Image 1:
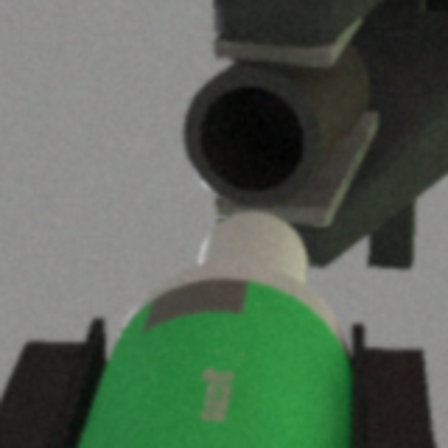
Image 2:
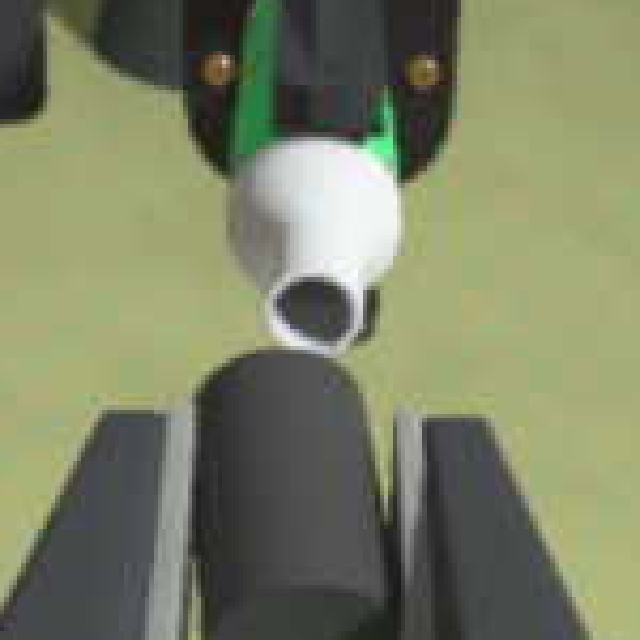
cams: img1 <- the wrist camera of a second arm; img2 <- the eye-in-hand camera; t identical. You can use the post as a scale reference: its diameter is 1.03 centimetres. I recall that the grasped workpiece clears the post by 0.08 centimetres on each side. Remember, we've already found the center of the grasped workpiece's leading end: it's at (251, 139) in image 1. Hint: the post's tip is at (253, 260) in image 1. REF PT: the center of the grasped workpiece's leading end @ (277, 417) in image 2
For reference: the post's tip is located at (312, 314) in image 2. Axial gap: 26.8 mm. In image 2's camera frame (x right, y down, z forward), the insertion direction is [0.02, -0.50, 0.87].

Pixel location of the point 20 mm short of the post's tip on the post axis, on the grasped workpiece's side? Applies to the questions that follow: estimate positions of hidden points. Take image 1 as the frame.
(267, 188)
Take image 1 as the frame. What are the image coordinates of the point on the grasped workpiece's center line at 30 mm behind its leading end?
(307, 87)
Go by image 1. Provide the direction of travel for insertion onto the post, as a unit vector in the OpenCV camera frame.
[-0.04, 0.45, -0.89]
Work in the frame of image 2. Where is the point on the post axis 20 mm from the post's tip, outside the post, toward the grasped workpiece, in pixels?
(312, 404)
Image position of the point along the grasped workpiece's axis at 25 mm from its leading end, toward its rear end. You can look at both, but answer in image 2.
(299, 611)
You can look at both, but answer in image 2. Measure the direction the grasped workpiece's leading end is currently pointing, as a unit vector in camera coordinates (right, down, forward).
[-0.07, -0.63, 0.77]
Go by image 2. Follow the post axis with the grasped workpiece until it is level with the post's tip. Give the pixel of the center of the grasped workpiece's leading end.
(281, 294)
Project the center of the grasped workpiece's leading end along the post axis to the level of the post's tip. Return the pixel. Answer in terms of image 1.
(231, 229)
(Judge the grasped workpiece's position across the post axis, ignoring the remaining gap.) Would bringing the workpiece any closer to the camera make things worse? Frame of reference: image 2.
Yes
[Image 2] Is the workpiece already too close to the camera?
Yes
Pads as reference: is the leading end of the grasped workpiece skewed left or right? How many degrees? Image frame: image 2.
Left, 5 degrees
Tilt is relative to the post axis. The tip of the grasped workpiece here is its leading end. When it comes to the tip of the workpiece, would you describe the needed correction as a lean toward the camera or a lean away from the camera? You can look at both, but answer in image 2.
Away
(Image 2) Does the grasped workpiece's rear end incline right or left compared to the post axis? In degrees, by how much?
Right, 5 degrees
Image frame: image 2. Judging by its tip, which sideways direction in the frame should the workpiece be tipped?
Right
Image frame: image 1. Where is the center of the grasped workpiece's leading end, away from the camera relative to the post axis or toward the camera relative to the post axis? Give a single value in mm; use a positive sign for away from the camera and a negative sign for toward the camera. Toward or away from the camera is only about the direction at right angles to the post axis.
-2.7
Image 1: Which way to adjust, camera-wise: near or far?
Far.
